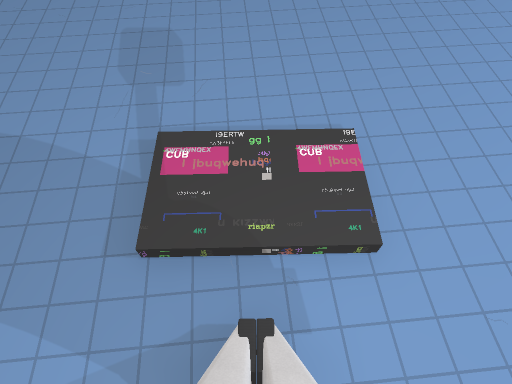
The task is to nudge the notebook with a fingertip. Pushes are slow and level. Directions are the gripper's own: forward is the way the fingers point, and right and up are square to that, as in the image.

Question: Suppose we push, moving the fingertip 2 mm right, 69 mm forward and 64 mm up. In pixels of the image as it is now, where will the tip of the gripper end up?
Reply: [257, 169]

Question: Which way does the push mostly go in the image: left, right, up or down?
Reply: up

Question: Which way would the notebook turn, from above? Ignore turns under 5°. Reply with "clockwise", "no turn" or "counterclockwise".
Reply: no turn
